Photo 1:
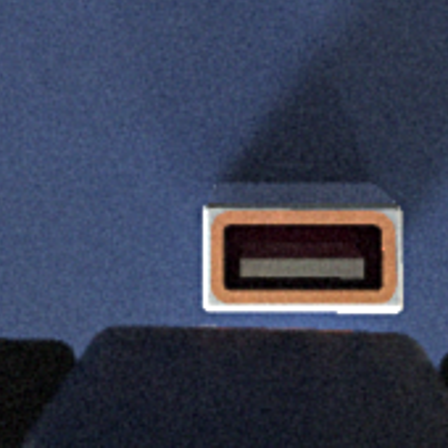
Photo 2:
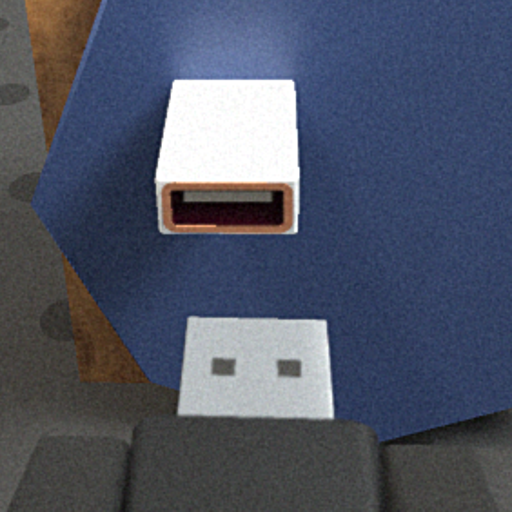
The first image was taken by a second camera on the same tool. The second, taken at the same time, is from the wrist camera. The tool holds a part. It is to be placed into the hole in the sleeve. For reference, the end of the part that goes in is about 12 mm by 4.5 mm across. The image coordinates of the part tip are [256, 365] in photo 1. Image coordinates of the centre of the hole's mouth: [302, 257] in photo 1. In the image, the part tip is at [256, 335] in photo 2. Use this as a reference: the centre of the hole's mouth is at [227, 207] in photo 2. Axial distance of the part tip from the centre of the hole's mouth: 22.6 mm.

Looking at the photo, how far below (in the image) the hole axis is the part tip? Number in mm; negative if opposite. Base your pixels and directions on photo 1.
4
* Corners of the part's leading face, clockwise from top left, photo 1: [160, 323], [355, 329], [354, 407], [157, 401]
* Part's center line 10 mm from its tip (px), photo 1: [256, 404]
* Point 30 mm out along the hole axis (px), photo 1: [319, 326]
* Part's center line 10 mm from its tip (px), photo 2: [255, 431]
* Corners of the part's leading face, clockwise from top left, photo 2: [187, 314], [327, 318], [324, 356], [188, 352]
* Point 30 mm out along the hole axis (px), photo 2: [212, 433]
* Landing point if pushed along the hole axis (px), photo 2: [259, 181]
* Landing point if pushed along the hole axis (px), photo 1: [257, 304]
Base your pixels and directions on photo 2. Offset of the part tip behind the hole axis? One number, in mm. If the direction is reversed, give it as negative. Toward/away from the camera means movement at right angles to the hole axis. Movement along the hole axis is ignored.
-4
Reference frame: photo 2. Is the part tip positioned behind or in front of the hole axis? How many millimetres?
4 mm in front
